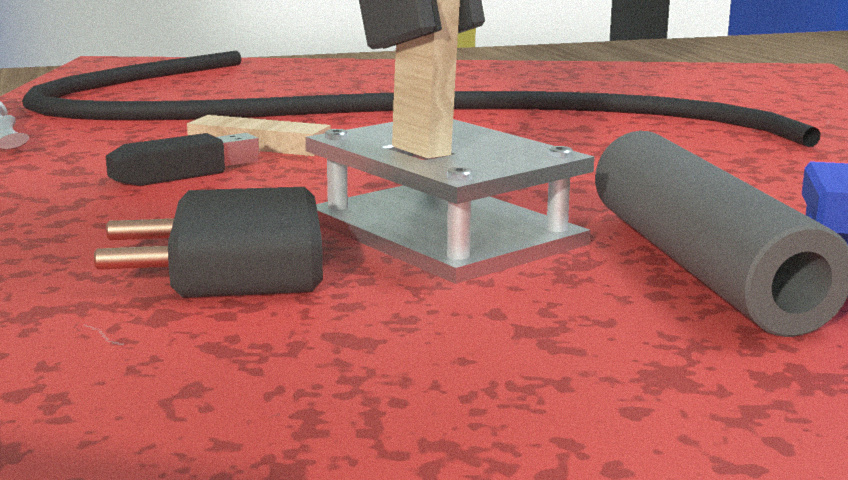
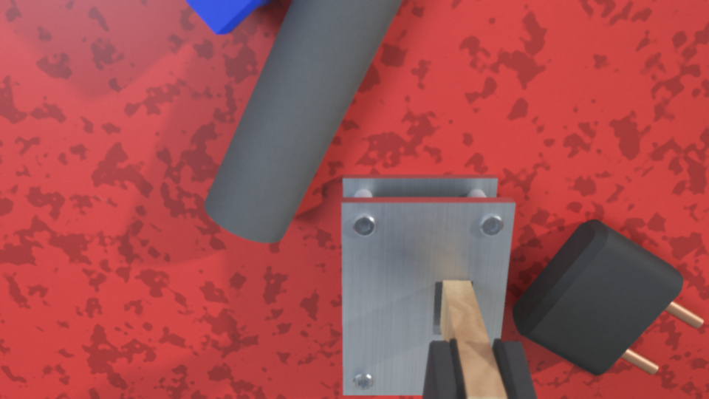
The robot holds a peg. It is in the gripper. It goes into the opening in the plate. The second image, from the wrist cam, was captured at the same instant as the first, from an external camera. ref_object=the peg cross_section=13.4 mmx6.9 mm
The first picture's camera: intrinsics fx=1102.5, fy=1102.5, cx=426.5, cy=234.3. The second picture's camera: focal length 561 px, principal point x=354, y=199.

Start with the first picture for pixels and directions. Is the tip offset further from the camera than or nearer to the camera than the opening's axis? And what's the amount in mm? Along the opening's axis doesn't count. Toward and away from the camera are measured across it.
nearer, 1.6 mm

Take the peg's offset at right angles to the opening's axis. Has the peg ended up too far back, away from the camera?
No

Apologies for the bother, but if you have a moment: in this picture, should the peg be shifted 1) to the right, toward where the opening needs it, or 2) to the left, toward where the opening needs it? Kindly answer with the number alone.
2

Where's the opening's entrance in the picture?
x=418, y=150

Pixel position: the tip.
x=421, y=150

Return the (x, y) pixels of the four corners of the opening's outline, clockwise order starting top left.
x=383, y=146, x=412, y=141, x=453, y=153, x=424, y=159

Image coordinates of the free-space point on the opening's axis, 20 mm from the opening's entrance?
x=418, y=65

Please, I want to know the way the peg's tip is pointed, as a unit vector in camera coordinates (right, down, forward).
[-0.05, 0.95, 0.30]

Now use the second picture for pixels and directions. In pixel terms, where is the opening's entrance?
x=452, y=308

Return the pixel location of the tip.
x=455, y=303

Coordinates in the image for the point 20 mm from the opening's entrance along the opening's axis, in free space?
x=466, y=356

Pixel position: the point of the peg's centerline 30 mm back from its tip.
x=473, y=379

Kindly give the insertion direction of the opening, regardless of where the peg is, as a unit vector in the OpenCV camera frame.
[0.00, -0.36, 0.93]

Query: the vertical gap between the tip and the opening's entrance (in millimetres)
0.4 mm

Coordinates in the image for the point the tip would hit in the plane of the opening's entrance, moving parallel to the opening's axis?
x=454, y=302

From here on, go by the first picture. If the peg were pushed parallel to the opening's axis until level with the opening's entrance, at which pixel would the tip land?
x=421, y=152

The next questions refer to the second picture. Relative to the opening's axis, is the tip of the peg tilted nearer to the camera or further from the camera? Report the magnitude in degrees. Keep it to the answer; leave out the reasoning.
further, 1 degree
